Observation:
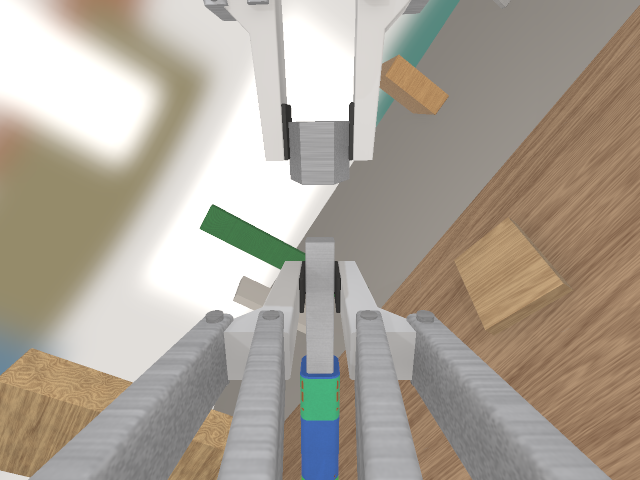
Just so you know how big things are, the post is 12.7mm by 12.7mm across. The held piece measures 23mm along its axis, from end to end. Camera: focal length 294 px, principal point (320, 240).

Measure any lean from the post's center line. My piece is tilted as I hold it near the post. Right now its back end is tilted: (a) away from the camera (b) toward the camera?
b

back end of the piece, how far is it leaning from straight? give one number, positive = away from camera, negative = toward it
-11°
